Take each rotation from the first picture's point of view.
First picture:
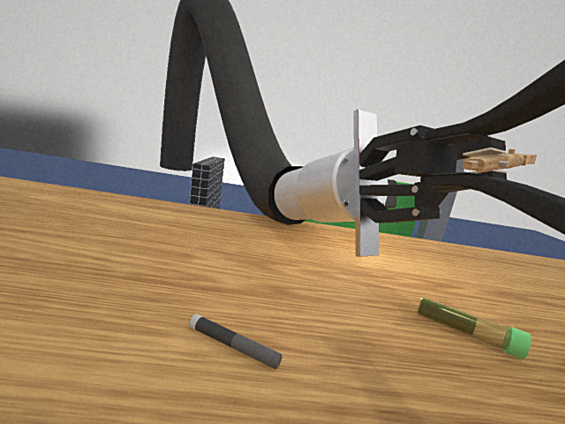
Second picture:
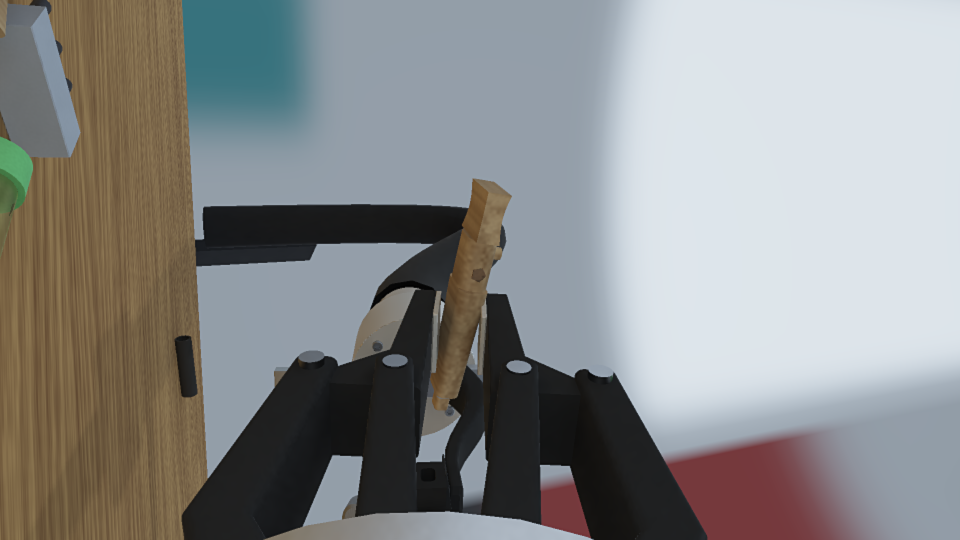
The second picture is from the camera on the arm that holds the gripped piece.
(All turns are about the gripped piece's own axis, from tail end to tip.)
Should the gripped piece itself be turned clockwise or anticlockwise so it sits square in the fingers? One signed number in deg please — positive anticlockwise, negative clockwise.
+17

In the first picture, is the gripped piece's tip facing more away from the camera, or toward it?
Toward
